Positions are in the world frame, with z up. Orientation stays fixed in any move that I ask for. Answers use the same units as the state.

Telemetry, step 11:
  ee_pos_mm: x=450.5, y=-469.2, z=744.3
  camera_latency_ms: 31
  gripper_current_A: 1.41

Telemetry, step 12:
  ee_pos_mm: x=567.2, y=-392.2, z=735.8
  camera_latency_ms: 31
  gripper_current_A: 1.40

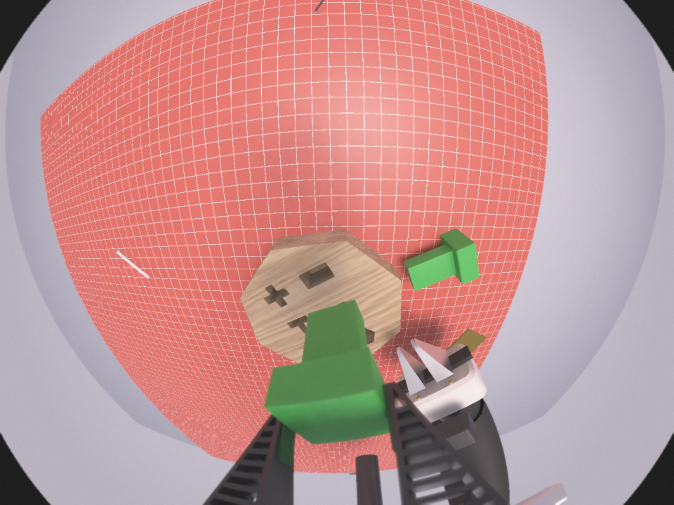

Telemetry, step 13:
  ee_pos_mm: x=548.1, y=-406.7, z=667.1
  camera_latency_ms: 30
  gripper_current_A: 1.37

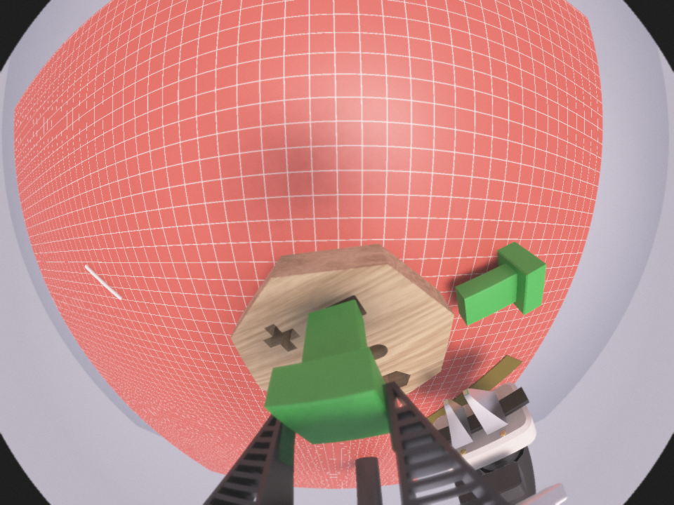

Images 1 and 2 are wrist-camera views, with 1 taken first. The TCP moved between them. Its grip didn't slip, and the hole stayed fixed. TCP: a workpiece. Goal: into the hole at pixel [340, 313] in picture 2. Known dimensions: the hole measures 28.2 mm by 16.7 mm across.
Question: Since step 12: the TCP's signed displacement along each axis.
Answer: x=-19.1, y=-14.5, z=-68.7

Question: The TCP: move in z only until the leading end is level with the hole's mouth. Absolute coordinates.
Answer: x=548.1, y=-406.7, z=659.1

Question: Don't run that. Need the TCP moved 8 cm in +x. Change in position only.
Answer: x=80.0, y=0.0, z=0.0
